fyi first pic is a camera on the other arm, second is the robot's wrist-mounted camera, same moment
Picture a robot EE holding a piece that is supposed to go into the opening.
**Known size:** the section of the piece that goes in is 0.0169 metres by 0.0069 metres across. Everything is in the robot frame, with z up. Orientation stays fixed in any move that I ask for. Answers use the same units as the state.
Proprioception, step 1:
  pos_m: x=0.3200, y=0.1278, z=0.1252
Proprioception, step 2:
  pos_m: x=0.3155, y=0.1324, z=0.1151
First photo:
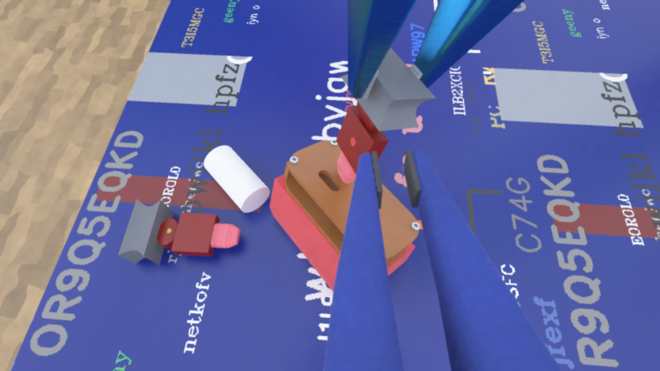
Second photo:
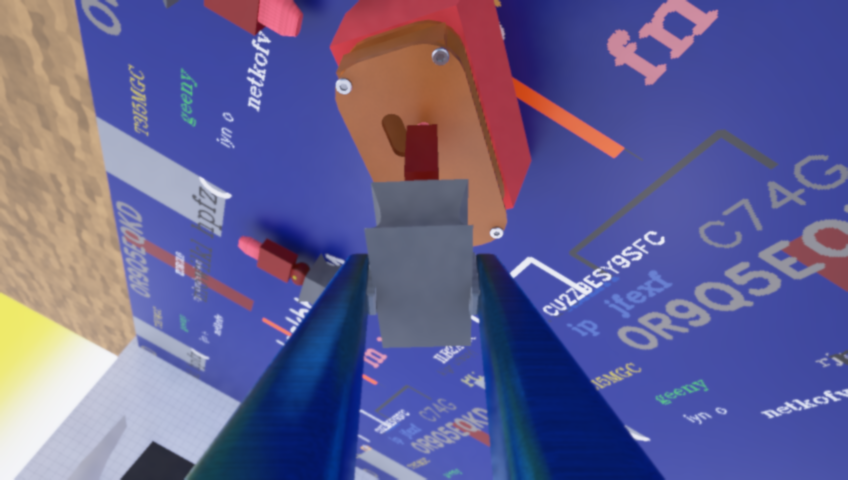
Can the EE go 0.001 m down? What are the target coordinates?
x=0.3155, y=0.1324, z=0.1141
